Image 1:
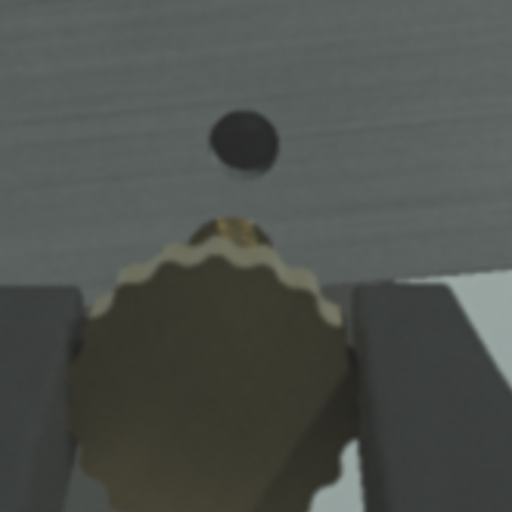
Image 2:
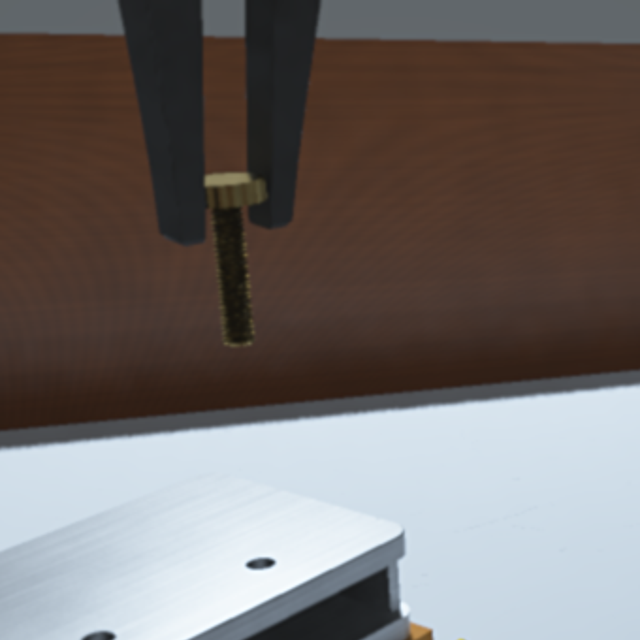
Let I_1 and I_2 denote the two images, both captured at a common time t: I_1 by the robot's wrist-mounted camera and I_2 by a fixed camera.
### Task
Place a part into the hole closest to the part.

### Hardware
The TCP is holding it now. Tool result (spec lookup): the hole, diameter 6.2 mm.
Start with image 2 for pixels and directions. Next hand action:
It's lined up and straight, so guide it straight in.
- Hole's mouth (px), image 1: (243, 145)
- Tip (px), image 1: (229, 260)
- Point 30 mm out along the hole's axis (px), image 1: (236, 215)
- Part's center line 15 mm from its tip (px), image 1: (222, 322)
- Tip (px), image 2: (239, 342)
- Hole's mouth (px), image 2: (260, 563)
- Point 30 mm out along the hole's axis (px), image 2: (246, 416)
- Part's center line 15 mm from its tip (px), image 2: (231, 261)
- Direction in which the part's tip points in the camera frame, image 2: [0.05, 0.94, 0.34]
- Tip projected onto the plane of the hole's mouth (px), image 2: (260, 563)
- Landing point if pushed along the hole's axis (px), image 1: (242, 145)
